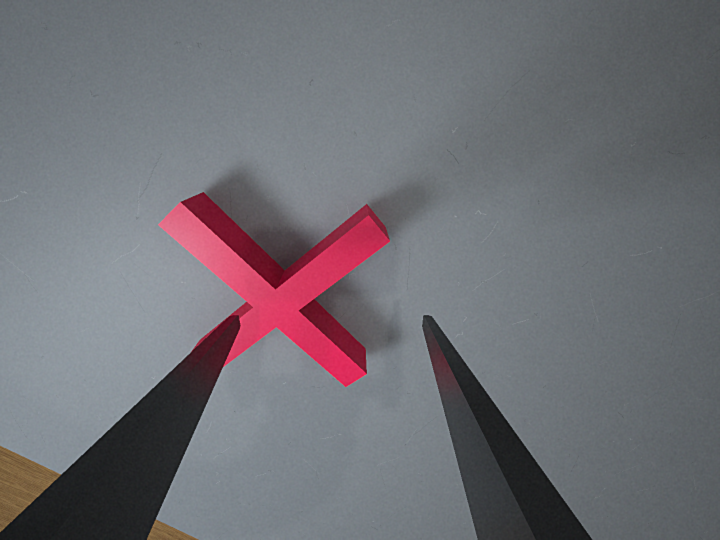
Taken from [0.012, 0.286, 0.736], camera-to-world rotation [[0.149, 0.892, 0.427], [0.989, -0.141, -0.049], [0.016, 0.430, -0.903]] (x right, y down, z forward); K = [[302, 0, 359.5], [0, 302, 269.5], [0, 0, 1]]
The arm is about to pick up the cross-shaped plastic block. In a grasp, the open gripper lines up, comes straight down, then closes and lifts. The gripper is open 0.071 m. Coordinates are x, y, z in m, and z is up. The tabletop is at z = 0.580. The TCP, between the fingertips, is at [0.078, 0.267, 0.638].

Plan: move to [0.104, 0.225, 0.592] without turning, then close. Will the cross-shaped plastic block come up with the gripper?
Yes.

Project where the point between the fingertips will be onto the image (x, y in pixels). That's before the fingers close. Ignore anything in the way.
[274, 321]

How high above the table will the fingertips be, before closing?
0.012 m
